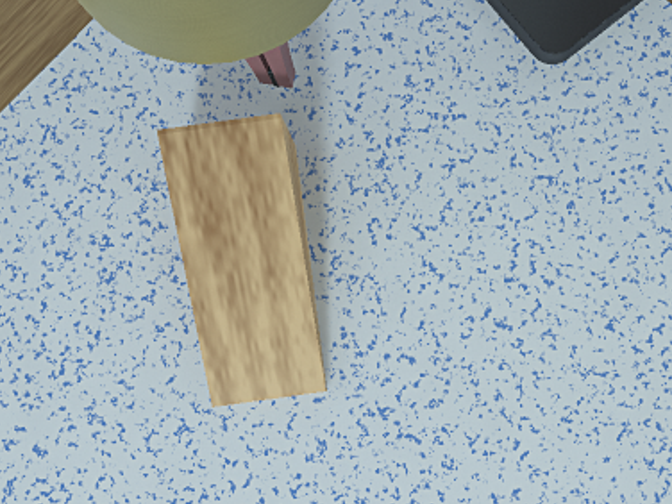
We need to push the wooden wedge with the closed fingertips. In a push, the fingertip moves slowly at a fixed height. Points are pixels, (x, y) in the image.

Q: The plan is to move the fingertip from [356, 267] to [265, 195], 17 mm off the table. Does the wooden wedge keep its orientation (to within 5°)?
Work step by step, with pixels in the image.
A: In the image, it goes mostly left.
The center of mass is at [244, 232].
The push's line passes above the center of mass.
Pushing left, above the center of mass, turns it counterclockwise.
Answer: No
